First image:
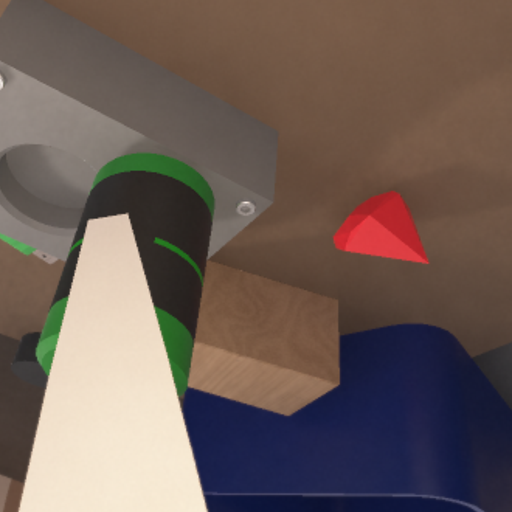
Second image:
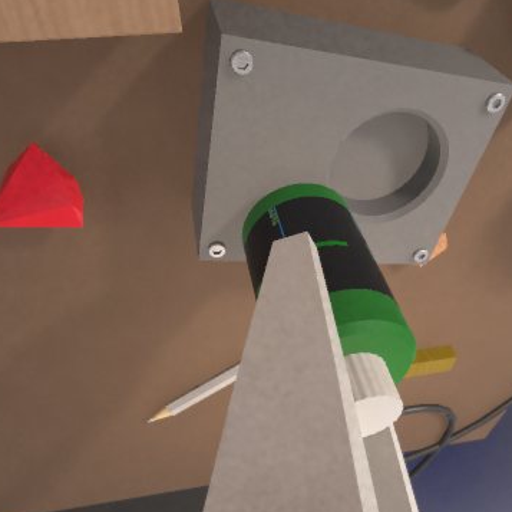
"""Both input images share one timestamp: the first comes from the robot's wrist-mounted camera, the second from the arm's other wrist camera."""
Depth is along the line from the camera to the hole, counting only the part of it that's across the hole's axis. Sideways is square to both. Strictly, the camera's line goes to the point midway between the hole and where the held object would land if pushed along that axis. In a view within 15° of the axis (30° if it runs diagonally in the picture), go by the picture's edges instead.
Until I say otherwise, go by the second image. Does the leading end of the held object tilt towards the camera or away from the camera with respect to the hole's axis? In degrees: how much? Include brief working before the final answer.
If it were straight, the held object would be seen about 40° from end-on
It's seen about 40° from end-on
Its back end leans 40 - 40 = 0°
Answer: 0 deg
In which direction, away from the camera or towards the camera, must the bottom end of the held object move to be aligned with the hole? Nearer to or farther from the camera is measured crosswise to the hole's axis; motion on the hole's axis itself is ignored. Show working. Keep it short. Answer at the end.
The second image: leading end at (295, 227), hole at (387, 171)
The first image: leading end at (153, 196), hole at (50, 194)
Let g be the gap along the axis, d the offset away from the second image's camera, and s the offset to the right in the second image
s ≈ -34.7 mm
In the second image it looks -2.5 mm out along the axis: 0.63 g + 0.77 d + 0.13 s = -2.5
In the first image it looks -11.2 mm out along the axis: 0.77 g - 0.53 d + 0.36 s = -11.2
Solving: g = 2.2 mm, d = 0.8 mm
Answer: towards
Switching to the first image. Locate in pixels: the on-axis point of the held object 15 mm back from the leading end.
(144, 234)
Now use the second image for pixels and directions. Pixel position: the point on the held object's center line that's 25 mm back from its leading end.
(315, 279)
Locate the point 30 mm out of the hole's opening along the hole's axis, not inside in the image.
(425, 227)
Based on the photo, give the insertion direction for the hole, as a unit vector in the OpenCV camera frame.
[-0.25, -0.69, 0.68]
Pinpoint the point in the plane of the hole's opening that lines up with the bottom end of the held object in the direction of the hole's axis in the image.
(294, 223)
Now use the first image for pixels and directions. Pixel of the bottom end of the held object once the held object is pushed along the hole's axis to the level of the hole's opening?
(154, 190)
